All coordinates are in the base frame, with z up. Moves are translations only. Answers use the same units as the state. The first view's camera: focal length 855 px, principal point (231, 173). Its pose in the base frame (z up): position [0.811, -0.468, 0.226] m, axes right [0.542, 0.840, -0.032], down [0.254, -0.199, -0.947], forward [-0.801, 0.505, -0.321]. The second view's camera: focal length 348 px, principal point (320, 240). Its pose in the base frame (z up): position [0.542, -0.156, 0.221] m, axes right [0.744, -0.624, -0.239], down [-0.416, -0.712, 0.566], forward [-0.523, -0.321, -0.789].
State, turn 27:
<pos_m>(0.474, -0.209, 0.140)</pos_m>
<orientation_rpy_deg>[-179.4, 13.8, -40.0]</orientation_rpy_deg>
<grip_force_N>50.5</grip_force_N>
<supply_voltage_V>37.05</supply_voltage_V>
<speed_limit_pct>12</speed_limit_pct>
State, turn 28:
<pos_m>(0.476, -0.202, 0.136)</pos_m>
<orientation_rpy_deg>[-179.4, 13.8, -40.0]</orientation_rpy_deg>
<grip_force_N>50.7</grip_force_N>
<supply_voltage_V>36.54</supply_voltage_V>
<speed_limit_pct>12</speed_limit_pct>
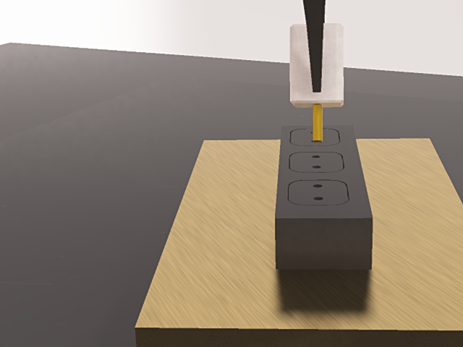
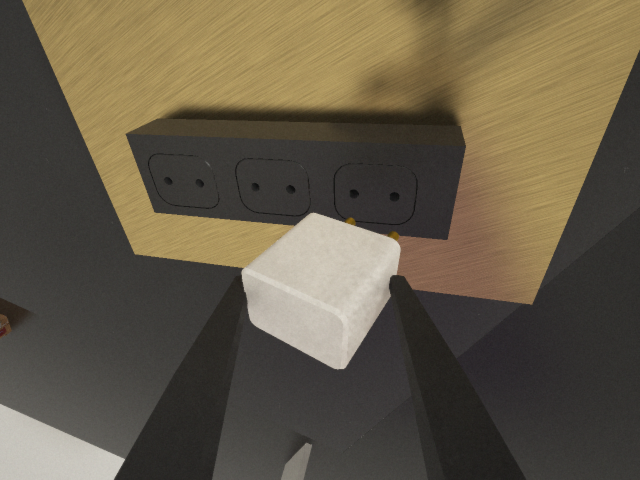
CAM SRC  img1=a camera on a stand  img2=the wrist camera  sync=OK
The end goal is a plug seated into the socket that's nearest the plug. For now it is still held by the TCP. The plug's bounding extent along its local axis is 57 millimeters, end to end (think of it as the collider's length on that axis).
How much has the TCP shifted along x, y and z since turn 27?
(0.002, 0.007, -0.004)
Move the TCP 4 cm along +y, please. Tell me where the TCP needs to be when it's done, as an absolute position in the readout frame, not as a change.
(0.476, -0.162, 0.136)
